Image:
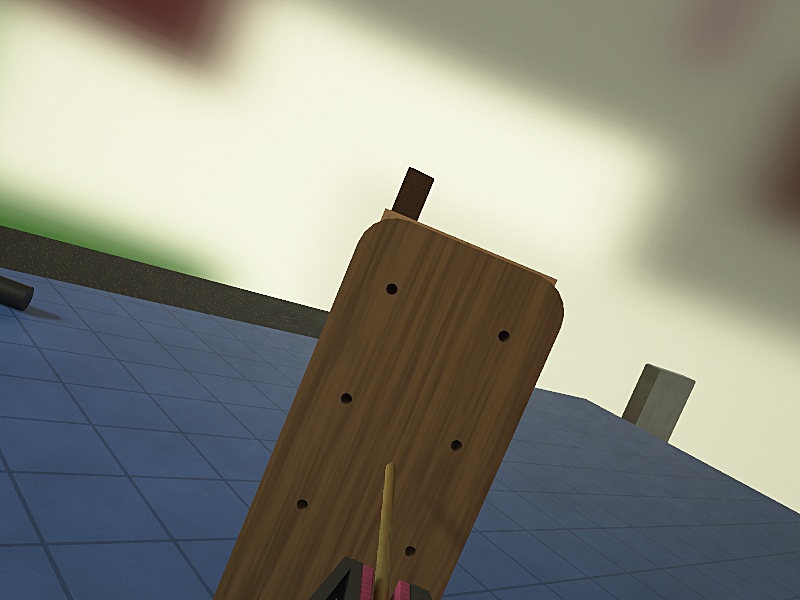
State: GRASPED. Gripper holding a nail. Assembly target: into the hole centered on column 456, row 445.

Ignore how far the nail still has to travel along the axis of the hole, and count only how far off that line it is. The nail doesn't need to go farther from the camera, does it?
No, it doesn't.

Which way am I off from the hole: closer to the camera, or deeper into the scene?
Deeper into the scene.

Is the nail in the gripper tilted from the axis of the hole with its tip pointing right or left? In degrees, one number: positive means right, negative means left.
-3

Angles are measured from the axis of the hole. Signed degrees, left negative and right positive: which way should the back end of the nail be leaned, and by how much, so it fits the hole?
-3°

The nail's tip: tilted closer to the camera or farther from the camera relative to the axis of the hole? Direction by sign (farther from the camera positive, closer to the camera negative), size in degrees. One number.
-3

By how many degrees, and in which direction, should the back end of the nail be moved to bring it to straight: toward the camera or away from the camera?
3°, toward the camera

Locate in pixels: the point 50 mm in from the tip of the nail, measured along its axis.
(382, 579)

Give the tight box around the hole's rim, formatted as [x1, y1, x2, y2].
[450, 440, 462, 451]

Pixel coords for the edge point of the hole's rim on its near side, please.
(457, 440)

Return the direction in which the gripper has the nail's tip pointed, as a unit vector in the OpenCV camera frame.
[0.02, -0.13, 0.99]

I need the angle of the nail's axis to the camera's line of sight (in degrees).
20°

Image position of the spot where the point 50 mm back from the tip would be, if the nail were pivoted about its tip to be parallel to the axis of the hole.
(365, 561)

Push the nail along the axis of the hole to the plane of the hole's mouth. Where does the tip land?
(393, 454)

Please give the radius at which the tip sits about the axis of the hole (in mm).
14.6 mm
